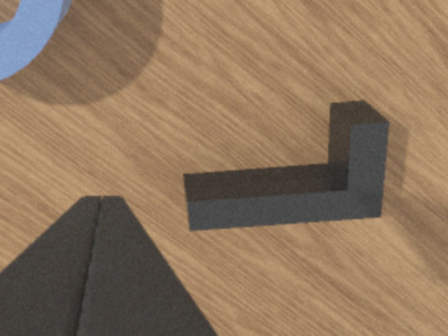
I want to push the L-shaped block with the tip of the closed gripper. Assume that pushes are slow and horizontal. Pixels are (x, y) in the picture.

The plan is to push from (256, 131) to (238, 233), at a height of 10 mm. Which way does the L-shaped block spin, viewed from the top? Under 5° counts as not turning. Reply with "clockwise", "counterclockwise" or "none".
counterclockwise
